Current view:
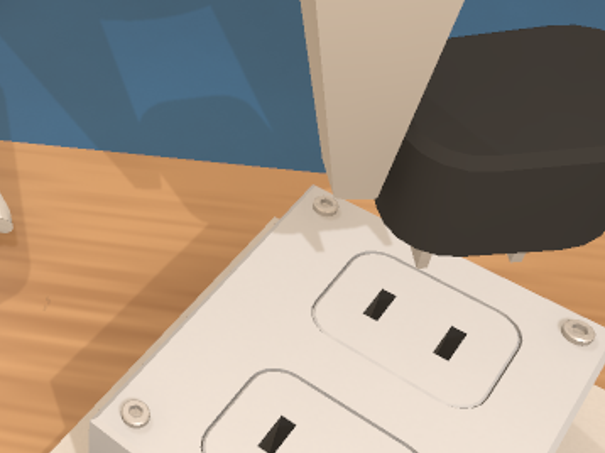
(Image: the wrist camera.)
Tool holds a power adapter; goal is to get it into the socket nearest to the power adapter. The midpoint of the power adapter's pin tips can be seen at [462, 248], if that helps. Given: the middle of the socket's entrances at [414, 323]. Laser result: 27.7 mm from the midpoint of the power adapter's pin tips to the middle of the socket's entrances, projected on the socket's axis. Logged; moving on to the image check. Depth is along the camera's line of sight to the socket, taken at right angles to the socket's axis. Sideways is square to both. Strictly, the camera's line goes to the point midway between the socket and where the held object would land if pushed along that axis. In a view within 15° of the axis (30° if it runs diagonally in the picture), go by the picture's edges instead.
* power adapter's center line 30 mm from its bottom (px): [510, 128]
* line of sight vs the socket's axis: 41°
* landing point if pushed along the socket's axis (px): [412, 351]
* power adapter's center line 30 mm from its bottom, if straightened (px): [535, 95]
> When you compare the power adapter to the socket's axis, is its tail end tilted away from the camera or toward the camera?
toward
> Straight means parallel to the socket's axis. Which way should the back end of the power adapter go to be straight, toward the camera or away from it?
Away from the camera, by 13°.
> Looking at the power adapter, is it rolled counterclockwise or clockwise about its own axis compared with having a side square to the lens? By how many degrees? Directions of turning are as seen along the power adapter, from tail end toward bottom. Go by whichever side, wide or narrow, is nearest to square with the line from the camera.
counterclockwise, 30°
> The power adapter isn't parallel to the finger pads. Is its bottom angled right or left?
right
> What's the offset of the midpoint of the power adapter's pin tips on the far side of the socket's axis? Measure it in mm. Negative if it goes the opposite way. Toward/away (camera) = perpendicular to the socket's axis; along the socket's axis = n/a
-6
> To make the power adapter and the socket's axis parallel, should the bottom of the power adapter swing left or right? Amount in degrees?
left, 2°
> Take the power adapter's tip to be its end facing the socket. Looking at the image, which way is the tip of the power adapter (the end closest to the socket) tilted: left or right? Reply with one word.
right
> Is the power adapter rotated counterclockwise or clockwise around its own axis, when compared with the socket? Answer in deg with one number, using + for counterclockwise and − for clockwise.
40
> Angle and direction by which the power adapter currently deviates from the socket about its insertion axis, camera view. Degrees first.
40° counterclockwise
